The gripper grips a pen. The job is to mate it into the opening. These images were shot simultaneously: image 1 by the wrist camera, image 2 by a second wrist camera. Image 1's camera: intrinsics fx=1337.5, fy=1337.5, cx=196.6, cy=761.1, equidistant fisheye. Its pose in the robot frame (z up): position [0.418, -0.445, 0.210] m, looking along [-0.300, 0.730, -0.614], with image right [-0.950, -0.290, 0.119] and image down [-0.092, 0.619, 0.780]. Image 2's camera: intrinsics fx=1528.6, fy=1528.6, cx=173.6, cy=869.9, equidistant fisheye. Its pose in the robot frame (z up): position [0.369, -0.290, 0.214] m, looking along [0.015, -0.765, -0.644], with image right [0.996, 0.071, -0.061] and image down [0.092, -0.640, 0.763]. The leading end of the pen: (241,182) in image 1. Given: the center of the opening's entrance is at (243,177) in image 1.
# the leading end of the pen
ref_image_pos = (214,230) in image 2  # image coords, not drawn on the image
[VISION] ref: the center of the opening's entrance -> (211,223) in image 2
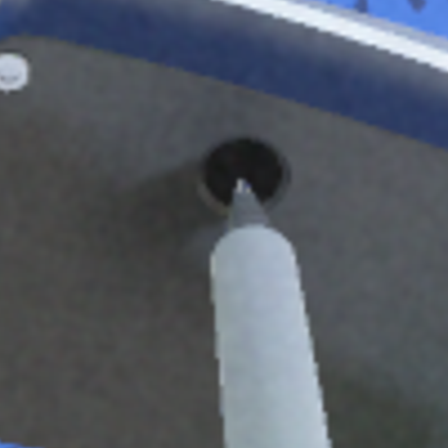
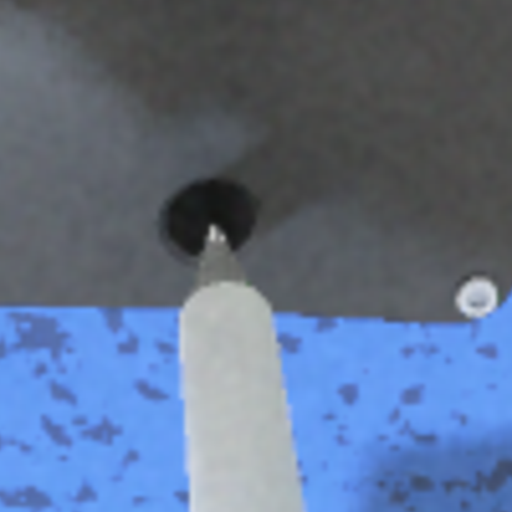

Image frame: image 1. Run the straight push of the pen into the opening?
Yes. It's lined up and straight, so guide it straight in.
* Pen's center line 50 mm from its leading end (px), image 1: (269,384)
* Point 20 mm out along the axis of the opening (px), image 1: (248,243)
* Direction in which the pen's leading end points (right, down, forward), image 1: [-0.03, -0.77, 0.64]
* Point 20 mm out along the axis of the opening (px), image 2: (225,302)
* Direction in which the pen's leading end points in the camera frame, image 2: [-0.03, -0.77, 0.64]
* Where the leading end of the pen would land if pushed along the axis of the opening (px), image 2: (213,223)
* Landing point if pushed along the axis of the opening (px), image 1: (241,177)

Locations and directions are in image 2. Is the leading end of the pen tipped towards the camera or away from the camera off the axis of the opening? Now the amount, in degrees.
Away, 0.3 degrees

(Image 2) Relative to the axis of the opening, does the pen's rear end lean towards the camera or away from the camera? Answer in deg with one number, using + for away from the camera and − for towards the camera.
-0.3
